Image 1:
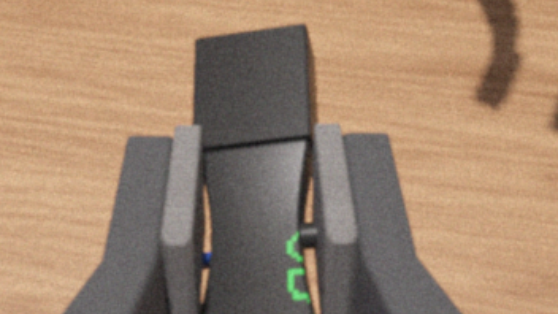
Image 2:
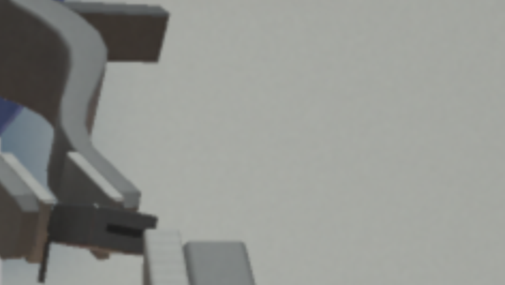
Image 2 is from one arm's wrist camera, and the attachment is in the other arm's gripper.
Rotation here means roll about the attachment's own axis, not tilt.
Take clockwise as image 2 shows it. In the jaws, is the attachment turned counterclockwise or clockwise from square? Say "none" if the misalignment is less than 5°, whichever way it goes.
Clockwise
